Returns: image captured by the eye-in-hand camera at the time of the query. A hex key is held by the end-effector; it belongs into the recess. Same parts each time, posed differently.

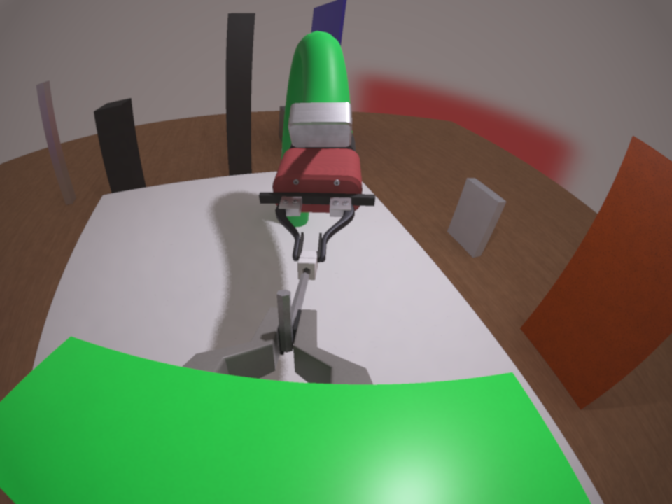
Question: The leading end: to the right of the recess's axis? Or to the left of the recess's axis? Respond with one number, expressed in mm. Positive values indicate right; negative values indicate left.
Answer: 0.0
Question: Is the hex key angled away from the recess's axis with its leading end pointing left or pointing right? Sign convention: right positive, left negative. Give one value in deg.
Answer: 0.0
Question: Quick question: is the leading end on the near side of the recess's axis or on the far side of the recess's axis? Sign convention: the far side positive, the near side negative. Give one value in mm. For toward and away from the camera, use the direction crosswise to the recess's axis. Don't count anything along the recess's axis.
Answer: 0.0
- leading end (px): [305, 276]

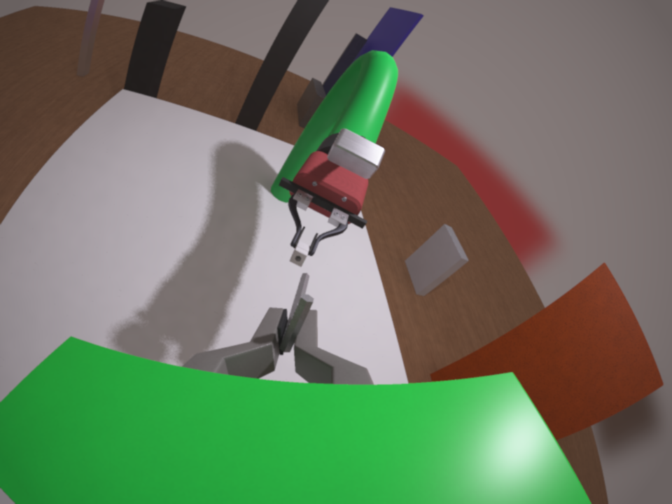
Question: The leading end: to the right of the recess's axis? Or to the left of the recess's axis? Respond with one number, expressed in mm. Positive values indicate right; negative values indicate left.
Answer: 8.5
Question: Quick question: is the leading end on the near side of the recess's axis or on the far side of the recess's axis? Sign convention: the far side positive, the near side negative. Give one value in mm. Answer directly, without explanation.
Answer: -17.5
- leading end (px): [305, 276]

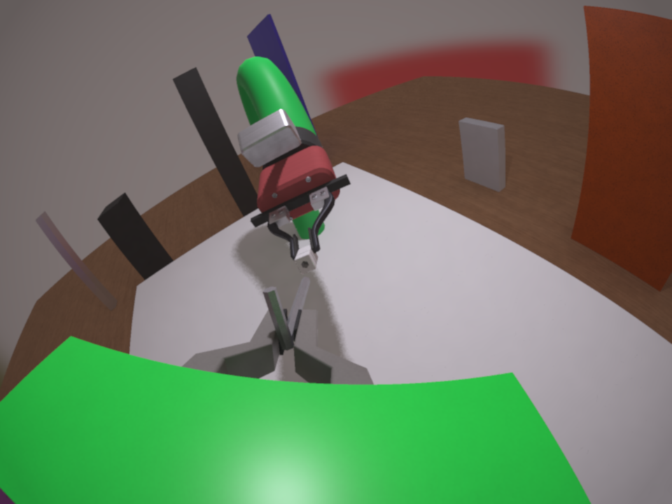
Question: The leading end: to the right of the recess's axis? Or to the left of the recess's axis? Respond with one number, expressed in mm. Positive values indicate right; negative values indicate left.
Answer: 3.5
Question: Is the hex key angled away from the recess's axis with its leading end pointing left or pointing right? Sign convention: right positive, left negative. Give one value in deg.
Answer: 1.4
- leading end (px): [306, 280]

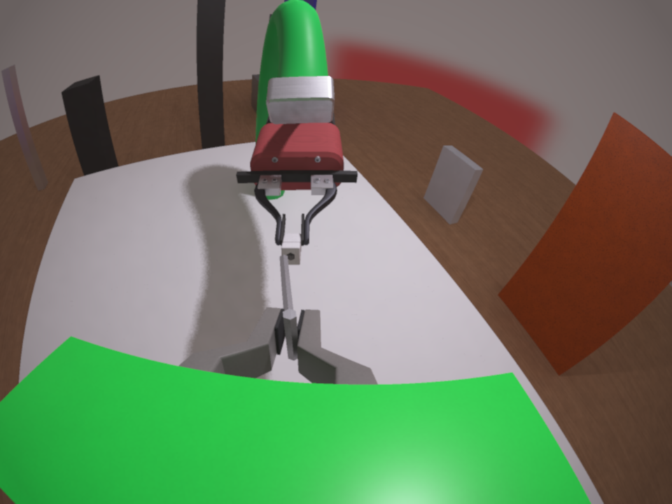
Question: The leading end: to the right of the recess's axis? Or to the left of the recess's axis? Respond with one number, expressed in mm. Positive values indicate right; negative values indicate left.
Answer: -4.1
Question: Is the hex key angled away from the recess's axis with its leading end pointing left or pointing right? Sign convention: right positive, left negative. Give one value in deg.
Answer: -8.8
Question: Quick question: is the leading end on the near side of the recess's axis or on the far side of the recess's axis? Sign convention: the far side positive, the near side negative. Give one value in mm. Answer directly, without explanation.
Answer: -1.7
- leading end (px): [283, 257]
